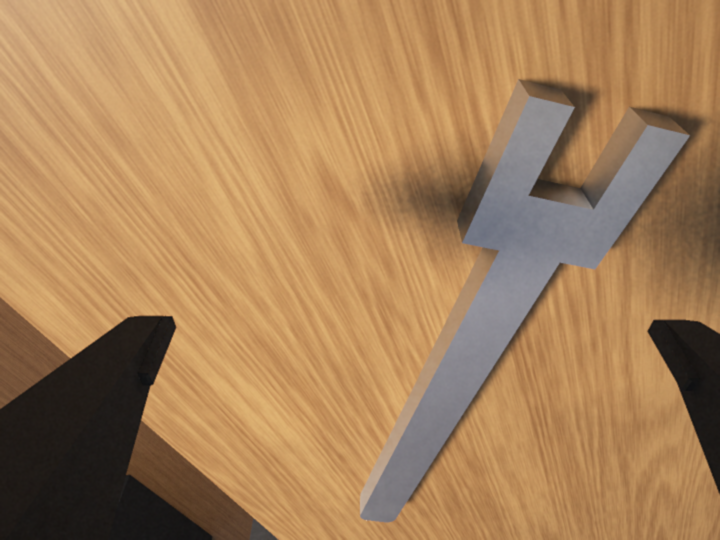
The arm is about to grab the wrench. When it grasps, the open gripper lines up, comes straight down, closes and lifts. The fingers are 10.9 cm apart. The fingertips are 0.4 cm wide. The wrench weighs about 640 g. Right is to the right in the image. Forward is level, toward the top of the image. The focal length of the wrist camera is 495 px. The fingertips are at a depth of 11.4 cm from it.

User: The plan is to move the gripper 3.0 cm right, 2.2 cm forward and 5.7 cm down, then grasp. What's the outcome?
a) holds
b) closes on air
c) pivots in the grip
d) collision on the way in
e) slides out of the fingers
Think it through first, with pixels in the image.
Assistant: Open fingertips: (320, 127) and (699, 128)
Their height above the table: 0.6 cm
Way in: clear.
The fingers overlap it by 0.7 cm from their tips.
Width at the pads: 4.7 cm
Once gripped, the pads press on it about 5° from head-on.
Weight: about 640 g
Center of mass: (456, 367), 11.3 cm horizontally from the middle of where it's gripped
That's more twist than the pads can resist.
Answer: c

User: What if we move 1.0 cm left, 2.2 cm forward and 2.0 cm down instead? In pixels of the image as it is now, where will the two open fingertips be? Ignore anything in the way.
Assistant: (133, 194) and (602, 196)

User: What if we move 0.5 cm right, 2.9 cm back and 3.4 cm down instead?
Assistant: (243, 305) and (584, 308)

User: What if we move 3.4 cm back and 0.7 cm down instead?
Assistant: (211, 384) and (593, 388)

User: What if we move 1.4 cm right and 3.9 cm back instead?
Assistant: (256, 416) and (645, 420)

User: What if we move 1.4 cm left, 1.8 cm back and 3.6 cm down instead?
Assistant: (179, 277) and (531, 279)

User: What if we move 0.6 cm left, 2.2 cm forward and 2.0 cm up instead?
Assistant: (74, 313) and (712, 318)
